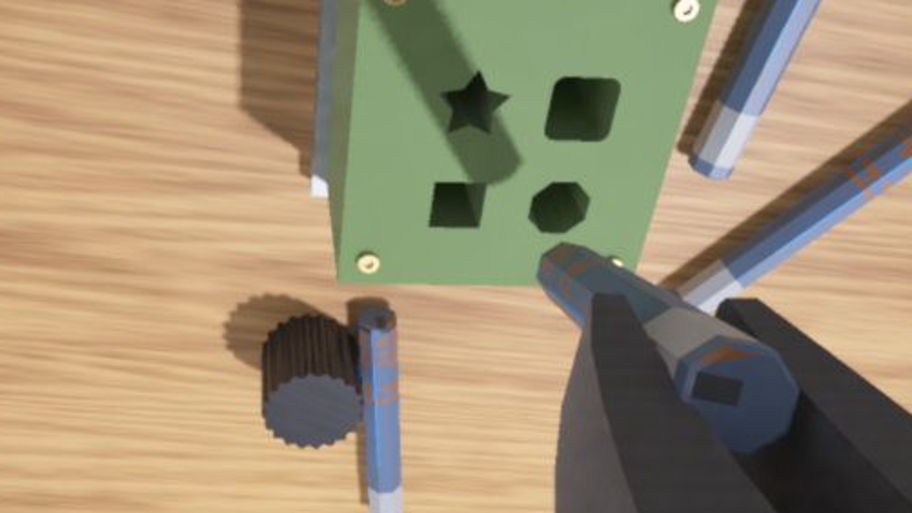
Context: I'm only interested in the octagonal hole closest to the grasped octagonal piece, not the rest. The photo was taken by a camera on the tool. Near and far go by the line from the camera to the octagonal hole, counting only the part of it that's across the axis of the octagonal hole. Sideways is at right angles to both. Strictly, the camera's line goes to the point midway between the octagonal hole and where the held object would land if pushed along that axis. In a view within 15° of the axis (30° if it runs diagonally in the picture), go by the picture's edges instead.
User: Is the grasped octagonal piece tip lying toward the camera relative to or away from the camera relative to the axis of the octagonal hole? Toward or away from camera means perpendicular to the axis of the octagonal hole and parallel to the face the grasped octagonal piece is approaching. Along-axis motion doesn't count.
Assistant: toward
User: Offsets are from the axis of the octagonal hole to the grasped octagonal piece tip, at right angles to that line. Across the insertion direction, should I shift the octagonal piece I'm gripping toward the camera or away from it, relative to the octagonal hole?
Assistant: I should shift it away from the camera.
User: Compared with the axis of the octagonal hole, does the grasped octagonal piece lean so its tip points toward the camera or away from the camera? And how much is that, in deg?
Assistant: 27° away
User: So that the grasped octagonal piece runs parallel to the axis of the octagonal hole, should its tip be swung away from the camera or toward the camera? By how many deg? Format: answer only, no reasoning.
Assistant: 27° toward
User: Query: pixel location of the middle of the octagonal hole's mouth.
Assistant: (559, 208)
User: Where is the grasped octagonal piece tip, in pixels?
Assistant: (566, 271)
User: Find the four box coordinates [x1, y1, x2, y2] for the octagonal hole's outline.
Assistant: [528, 181, 589, 233]
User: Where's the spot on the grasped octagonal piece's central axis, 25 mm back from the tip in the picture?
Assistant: (600, 297)
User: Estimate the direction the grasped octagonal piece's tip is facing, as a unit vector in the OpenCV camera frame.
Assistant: [0.02, -0.16, 0.99]
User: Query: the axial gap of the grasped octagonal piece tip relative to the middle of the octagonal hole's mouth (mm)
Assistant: 22
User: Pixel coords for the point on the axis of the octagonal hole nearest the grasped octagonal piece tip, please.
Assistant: (592, 274)
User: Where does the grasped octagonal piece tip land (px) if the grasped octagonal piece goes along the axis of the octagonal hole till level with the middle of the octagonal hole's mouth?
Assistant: (535, 205)
